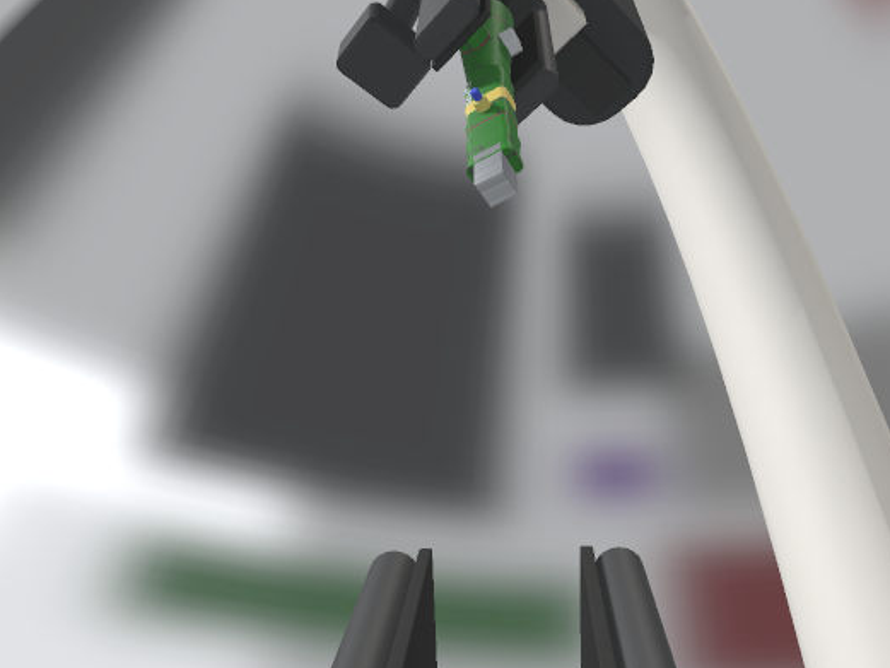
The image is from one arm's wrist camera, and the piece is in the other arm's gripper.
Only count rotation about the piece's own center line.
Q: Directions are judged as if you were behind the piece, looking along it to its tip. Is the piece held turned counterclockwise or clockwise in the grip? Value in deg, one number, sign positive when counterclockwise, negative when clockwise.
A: 17

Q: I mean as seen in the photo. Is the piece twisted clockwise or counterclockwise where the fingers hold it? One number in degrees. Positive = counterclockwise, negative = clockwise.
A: -17
